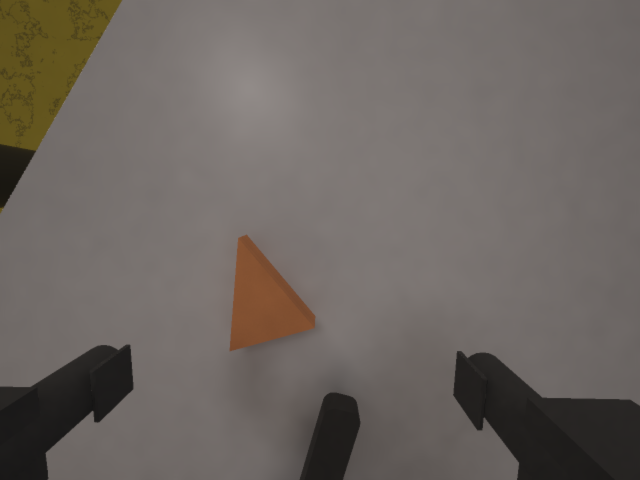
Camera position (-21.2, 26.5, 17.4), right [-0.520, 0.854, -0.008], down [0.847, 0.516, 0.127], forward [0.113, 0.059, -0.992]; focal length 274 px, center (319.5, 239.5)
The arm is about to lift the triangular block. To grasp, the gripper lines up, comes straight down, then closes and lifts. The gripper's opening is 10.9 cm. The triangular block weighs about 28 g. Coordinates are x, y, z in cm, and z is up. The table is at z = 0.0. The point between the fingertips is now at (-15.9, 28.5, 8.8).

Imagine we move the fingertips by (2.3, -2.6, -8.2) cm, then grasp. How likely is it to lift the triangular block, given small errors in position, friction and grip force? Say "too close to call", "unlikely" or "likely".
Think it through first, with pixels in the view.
Open fingertips: (168, 299) and (338, 302)
Their height above the table: 0.5 cm
Way in: clear.
The fingers overlap it by 1.3 cm from their tips.
Width at the pads: 4.1 cm
Once gripped, the pads press on it about 25° from head-on.
Weight: about 28 g
Center of mass: (264, 301), 0.4 cm horizontally from the middle of where it's gripped
The pads can hold that.
Answer: likely

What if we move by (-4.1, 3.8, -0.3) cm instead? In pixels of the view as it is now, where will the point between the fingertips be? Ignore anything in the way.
(449, 321)

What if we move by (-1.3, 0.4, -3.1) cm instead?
(323, 309)

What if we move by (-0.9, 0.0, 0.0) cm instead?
(307, 347)
